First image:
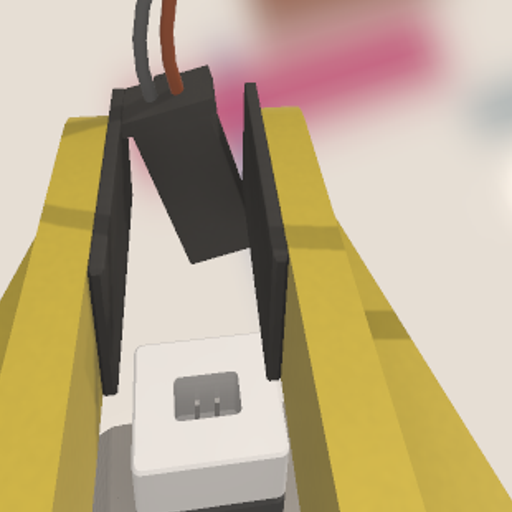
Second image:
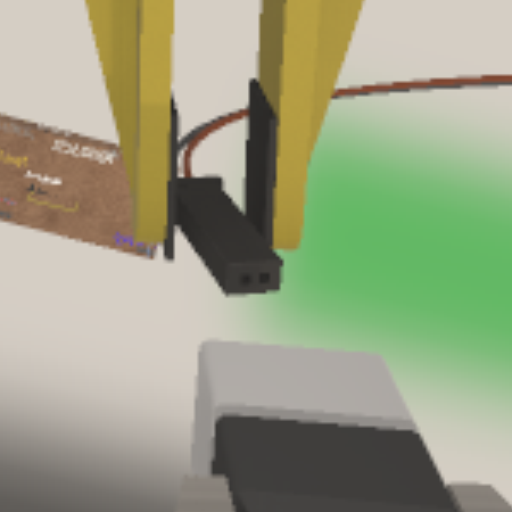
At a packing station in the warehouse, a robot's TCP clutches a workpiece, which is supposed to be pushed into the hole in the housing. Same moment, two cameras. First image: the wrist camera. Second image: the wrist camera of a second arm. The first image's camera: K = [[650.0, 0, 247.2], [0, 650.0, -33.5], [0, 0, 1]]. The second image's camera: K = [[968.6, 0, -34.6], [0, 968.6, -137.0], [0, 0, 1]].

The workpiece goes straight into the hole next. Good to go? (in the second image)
No. Swing the workpiece's back end 14° right and 6° farther from the camera, pivoting on its tip. Move the workpiece 2 mm left and 3 mm closer to the camera. Then guide it straight in.
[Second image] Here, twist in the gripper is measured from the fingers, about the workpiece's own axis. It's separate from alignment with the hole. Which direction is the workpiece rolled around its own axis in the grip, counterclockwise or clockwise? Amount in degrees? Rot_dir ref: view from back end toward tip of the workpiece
2° counterclockwise
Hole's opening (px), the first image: (207, 395)
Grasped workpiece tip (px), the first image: (223, 238)
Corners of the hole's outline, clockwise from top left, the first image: (173, 378), (237, 370), (242, 413), (174, 422)
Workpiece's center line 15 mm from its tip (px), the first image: (189, 156)
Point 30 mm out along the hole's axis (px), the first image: (205, 253)
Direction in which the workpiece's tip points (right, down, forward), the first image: [0.24, 0.84, 0.48]
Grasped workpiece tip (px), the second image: (254, 278)
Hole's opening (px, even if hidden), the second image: (285, 411)
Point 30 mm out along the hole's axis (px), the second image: (239, 265)
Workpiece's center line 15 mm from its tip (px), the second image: (213, 223)
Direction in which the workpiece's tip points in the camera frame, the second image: [0.18, 0.19, -0.97]
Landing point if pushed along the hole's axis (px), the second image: (304, 427)
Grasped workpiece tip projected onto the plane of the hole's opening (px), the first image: (222, 379)
